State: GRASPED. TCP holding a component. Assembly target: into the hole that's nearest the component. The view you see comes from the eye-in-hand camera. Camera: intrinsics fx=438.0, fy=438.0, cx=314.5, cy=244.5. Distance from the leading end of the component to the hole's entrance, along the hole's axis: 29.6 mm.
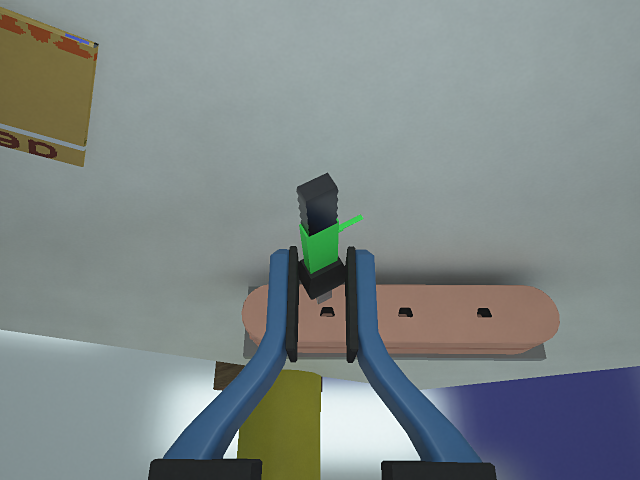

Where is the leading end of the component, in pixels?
[322, 296]
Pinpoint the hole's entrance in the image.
[327, 311]
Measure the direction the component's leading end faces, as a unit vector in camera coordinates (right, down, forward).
[0.03, 0.42, 0.91]
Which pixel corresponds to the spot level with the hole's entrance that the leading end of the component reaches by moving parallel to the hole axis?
[322, 326]
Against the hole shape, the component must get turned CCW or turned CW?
CW
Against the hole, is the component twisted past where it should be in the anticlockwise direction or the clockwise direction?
anticlockwise
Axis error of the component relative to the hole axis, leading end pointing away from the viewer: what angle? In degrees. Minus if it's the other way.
0
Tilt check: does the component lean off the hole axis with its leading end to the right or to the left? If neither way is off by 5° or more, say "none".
none
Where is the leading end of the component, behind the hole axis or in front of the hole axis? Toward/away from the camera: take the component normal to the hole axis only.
in front
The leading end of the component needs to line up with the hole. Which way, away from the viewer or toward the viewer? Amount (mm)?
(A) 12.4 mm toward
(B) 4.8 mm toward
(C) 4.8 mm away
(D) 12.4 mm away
C
